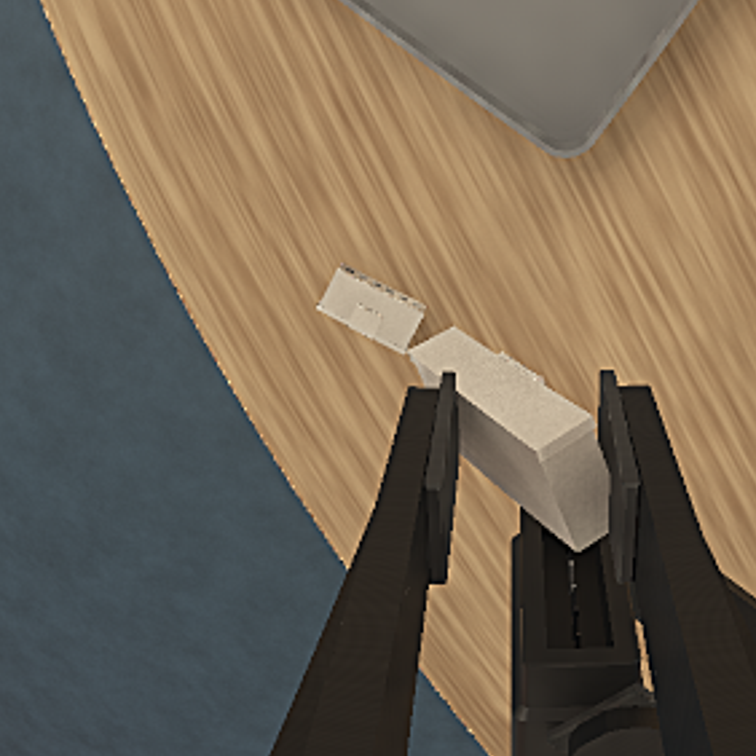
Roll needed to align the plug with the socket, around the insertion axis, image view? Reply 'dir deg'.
cw 30
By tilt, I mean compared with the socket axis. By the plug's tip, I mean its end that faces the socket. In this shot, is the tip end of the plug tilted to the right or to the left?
It's tilted to the right.
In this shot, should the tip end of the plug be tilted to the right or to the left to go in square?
It should be tilted to the left.
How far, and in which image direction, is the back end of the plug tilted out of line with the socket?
17° to the left
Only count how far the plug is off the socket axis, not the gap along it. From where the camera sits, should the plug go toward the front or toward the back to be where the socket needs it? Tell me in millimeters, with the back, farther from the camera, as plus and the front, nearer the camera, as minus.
-3.2 mm
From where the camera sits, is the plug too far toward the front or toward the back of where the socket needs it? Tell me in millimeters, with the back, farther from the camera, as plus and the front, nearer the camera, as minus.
+3.2 mm
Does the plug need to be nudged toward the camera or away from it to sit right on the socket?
Toward it
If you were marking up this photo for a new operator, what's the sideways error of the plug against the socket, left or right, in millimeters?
Left, 6.8 mm
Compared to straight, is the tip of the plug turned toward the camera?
No
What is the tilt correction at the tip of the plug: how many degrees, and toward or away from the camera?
7° toward the camera
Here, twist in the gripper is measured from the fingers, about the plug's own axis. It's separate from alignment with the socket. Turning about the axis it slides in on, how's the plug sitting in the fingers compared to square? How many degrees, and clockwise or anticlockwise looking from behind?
31 degrees anticlockwise
